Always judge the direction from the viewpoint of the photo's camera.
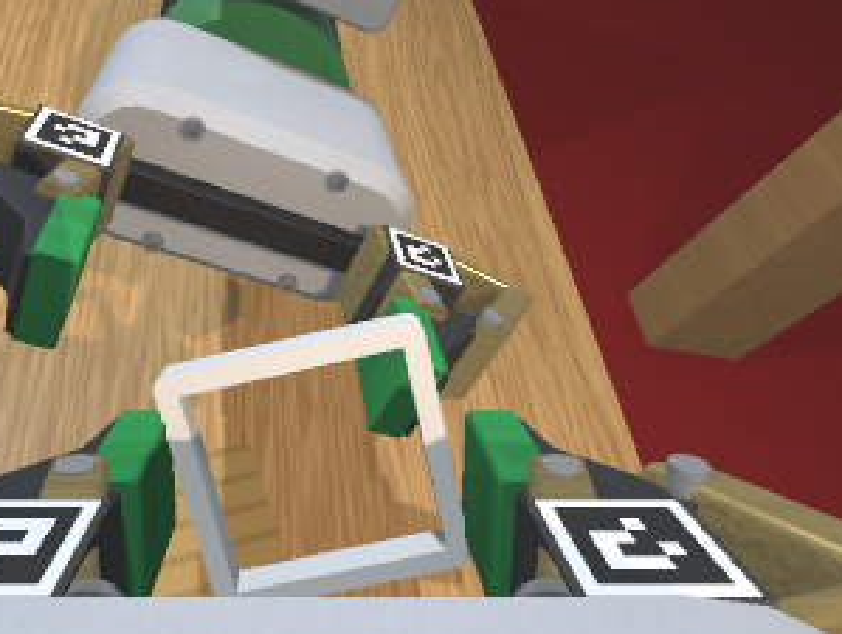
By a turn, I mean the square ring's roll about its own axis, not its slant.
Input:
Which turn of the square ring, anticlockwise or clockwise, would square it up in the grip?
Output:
Clockwise
